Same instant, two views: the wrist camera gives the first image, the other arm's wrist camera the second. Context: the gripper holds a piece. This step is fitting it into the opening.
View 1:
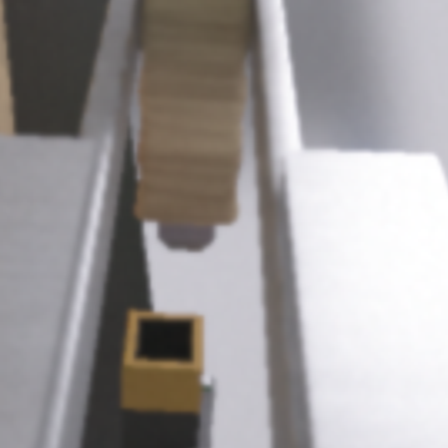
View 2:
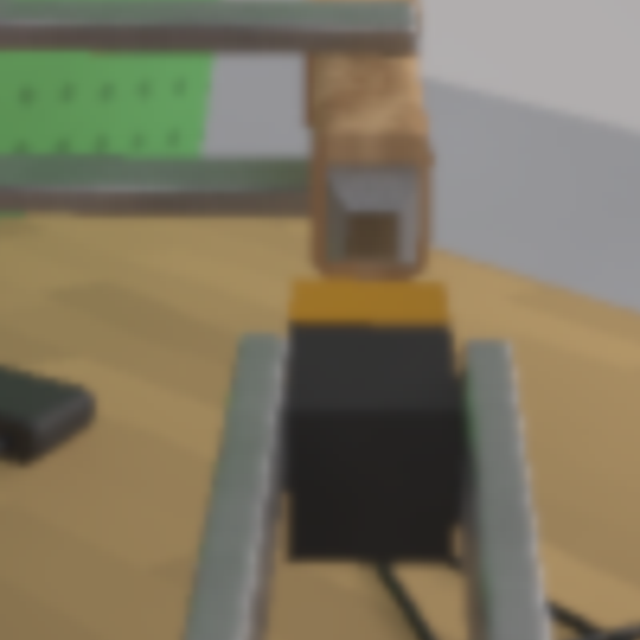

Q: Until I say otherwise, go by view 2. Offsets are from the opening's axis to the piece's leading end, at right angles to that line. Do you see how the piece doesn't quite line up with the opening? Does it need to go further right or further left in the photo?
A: It needs to go further left.
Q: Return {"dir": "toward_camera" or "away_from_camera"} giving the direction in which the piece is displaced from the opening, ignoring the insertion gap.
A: {"dir": "toward_camera"}
